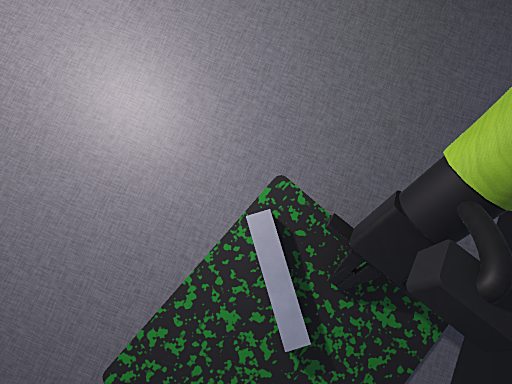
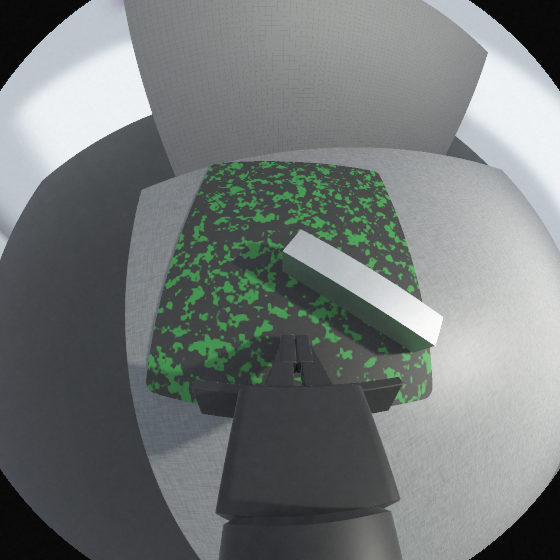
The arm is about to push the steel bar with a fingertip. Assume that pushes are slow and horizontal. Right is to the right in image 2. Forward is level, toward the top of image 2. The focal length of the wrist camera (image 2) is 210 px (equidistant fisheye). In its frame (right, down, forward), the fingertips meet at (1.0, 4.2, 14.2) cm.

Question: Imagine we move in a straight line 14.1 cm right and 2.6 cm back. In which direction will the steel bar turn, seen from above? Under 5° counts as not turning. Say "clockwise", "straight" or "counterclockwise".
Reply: straight

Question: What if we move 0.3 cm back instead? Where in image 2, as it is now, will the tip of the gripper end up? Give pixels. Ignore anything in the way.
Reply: (294, 345)

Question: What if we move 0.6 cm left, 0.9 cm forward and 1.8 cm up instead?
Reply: (286, 321)

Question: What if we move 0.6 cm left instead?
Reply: (285, 340)

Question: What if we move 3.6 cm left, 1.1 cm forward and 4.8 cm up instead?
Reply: (229, 301)
